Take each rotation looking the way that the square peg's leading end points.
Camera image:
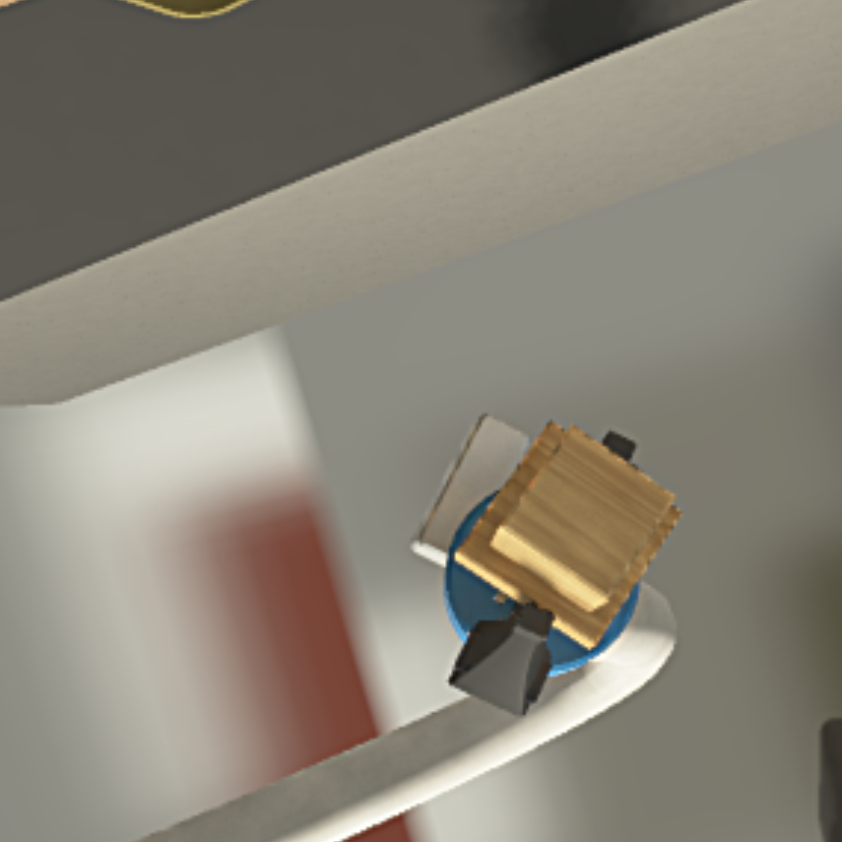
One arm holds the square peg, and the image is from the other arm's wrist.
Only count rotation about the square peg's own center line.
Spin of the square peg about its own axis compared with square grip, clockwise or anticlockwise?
anticlockwise
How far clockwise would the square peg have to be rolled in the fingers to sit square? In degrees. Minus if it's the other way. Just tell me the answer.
9
